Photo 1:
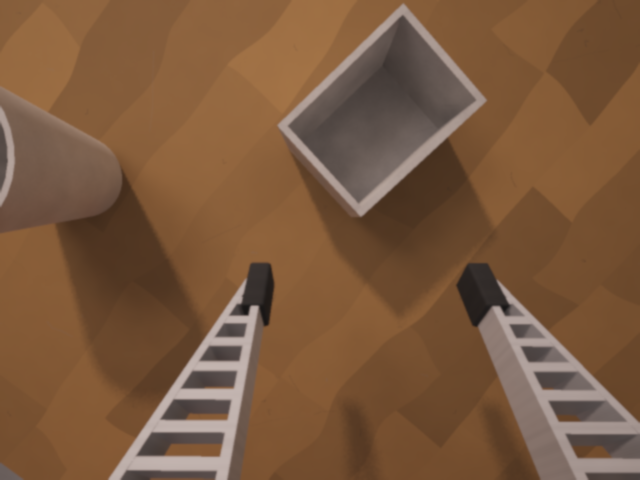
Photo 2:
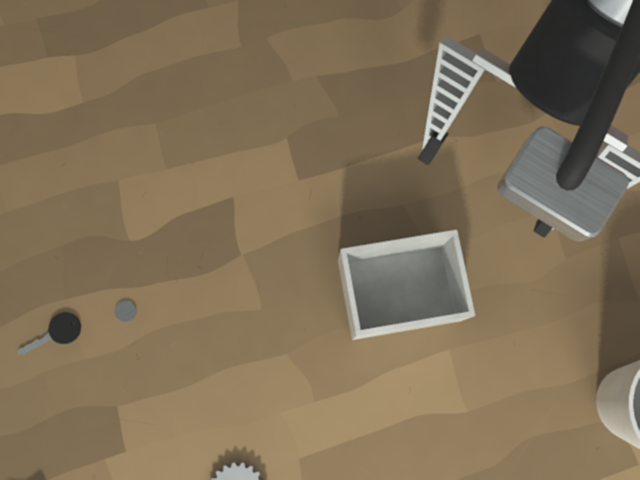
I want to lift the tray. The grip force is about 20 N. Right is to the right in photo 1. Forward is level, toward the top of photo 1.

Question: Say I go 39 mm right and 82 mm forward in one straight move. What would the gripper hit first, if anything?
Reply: Nothing
